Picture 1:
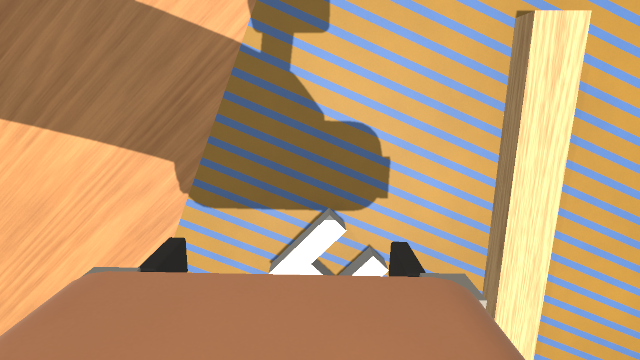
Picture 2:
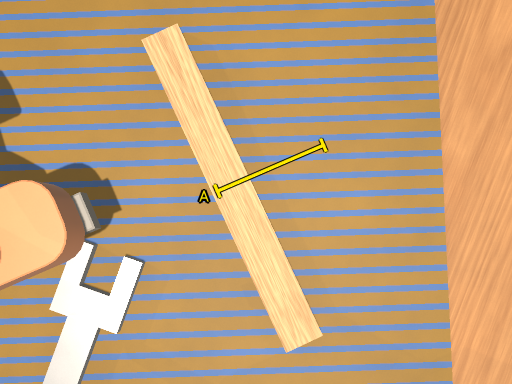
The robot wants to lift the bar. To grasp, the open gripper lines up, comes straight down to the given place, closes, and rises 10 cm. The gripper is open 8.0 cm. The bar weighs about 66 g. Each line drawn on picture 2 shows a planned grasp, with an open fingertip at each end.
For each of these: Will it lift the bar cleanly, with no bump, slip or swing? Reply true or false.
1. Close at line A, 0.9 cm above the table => false
